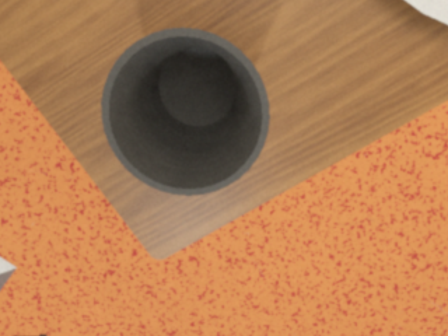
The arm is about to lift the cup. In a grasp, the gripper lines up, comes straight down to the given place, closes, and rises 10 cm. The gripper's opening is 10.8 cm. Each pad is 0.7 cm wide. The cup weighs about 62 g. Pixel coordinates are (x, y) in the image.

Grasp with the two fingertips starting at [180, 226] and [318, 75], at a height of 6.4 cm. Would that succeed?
No
